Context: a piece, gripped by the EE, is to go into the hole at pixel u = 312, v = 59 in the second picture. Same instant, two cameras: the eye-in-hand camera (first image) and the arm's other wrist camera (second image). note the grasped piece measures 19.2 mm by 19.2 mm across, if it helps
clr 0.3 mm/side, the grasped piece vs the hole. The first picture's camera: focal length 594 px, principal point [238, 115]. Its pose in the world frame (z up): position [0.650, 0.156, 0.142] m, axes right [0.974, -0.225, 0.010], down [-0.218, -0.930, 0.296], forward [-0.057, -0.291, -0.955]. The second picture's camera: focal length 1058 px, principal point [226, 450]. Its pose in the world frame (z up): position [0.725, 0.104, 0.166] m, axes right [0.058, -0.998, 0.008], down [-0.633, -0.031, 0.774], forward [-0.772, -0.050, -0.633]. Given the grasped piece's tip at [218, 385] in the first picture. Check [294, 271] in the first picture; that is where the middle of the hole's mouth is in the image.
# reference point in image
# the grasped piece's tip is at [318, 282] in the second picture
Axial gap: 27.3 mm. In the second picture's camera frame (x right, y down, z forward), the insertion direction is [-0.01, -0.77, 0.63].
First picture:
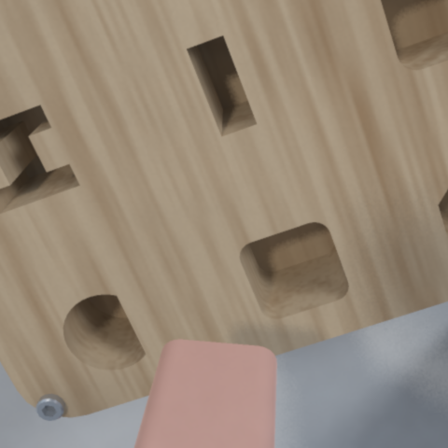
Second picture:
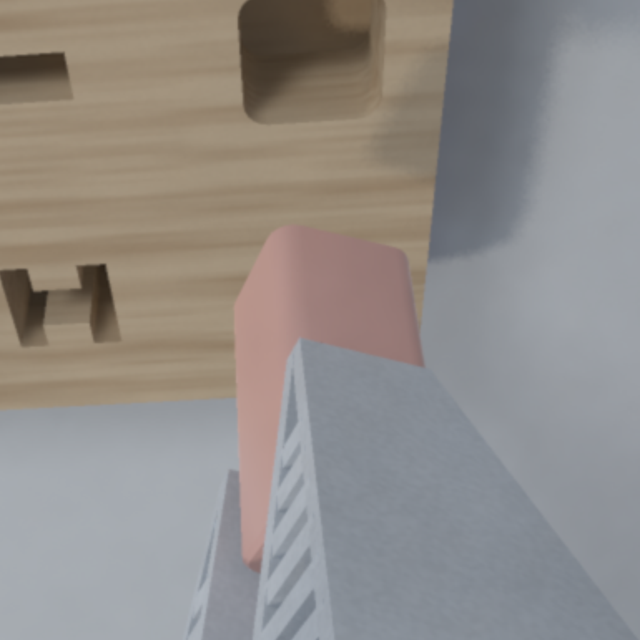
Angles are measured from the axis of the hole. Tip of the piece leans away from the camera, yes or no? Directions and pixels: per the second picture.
No

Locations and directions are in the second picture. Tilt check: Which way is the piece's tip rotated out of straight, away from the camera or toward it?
The tip is rotated 6° toward the camera.

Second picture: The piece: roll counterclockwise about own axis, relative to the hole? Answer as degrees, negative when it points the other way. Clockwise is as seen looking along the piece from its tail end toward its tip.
-22

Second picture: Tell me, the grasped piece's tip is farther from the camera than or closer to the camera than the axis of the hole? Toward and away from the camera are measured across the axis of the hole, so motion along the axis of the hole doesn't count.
Farther
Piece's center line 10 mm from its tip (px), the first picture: [211, 435]
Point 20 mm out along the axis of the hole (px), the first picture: [305, 333]
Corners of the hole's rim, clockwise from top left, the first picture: [234, 247], [324, 217], [353, 295], [266, 323]
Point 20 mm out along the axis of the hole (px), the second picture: [321, 145]
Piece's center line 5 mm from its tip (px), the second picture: [321, 310]
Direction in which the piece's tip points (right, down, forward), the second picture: [-0.02, -0.83, 0.55]
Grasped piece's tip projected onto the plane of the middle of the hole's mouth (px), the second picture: [307, 159]
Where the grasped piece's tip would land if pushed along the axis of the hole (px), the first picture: [221, 292]

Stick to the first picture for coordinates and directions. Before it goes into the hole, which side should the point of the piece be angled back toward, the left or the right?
It should be angled back toward the left.

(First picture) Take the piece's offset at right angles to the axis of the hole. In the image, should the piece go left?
No
